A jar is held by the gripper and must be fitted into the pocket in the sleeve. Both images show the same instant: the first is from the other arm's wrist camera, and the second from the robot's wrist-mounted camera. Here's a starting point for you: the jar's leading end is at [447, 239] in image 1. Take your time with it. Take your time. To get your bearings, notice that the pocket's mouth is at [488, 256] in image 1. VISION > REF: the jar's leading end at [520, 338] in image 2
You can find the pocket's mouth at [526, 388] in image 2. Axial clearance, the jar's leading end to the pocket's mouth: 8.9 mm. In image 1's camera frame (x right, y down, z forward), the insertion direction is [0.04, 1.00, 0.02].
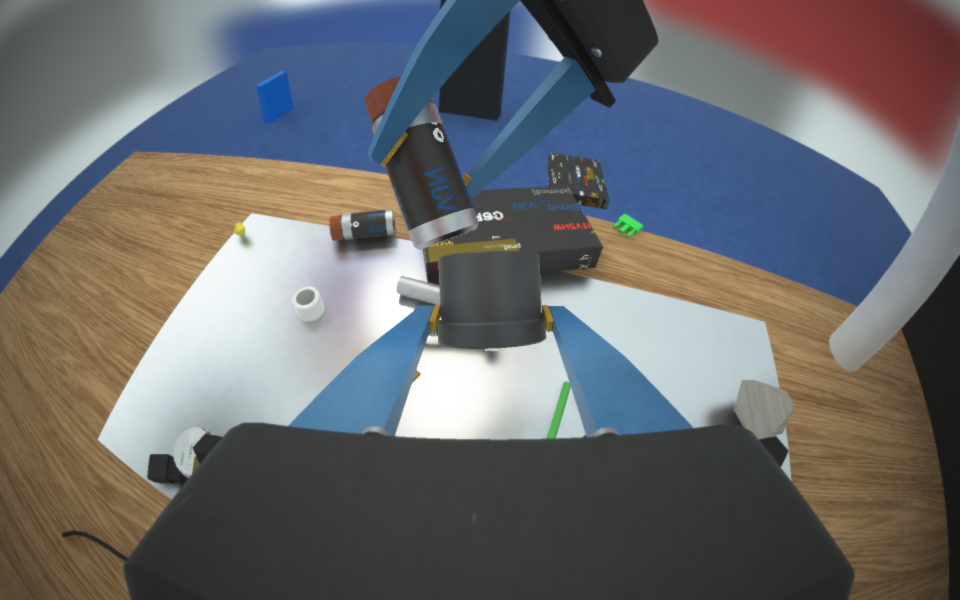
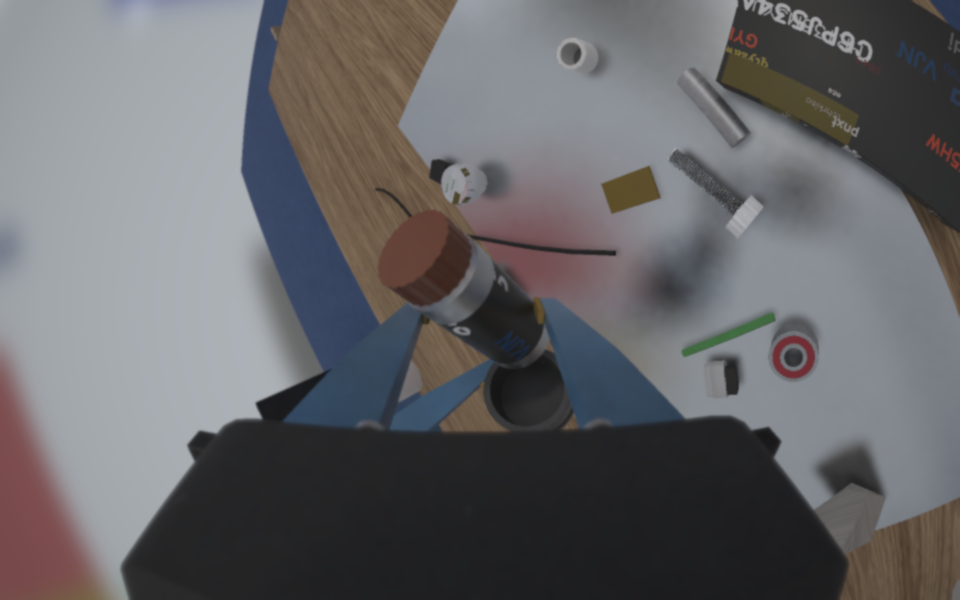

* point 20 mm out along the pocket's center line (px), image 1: [486, 205]
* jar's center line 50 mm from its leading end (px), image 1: [409, 131]
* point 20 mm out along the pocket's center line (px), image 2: [518, 381]
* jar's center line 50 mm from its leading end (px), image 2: [451, 280]
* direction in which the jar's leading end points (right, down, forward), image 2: [0.53, 0.45, 0.72]
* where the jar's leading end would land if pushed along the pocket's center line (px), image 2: [524, 343]
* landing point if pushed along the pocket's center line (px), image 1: [448, 260]
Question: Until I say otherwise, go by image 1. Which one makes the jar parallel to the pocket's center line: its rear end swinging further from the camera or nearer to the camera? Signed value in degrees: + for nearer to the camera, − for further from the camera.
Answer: -8
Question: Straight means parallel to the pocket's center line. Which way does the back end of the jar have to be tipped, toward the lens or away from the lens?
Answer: Away from the lens
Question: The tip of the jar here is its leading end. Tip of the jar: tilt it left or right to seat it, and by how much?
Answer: Left by 18°
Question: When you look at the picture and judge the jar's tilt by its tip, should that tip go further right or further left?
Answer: The tip should go further left.
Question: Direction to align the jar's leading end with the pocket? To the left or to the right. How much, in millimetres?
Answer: right, 16.2 mm
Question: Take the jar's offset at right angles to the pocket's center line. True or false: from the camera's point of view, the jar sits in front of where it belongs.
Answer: False
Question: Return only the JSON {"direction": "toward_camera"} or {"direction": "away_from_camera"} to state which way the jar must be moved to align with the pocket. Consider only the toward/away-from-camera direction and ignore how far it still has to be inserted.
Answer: {"direction": "toward_camera"}
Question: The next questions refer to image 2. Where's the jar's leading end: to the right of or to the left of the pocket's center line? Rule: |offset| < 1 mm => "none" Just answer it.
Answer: none
